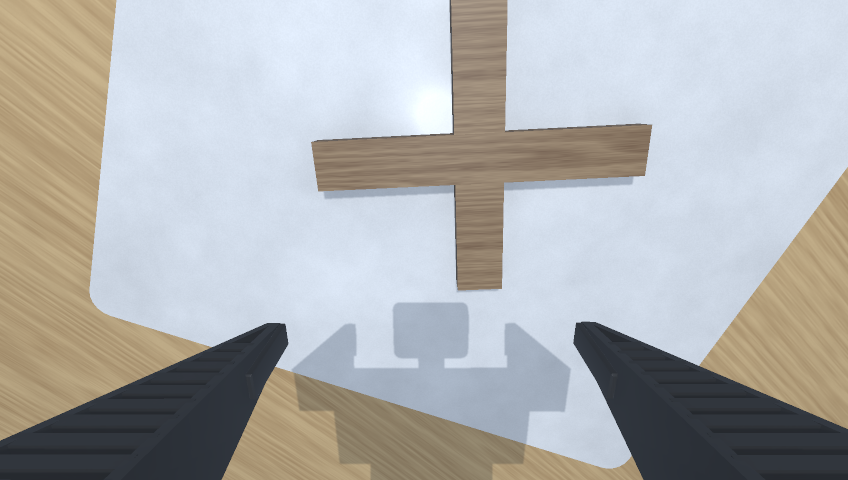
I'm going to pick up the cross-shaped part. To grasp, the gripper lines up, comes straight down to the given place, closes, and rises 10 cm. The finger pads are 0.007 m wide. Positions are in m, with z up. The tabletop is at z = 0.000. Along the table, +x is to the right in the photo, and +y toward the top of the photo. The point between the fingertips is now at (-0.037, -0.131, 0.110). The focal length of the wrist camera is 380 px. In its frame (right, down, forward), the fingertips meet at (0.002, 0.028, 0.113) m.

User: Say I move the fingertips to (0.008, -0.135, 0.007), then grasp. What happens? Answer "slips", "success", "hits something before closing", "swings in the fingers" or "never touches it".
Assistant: success

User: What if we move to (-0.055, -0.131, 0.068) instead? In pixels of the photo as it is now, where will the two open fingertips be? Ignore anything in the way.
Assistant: (279, 274) and (491, 273)

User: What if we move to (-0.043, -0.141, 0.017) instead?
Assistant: (338, 253) and (497, 252)
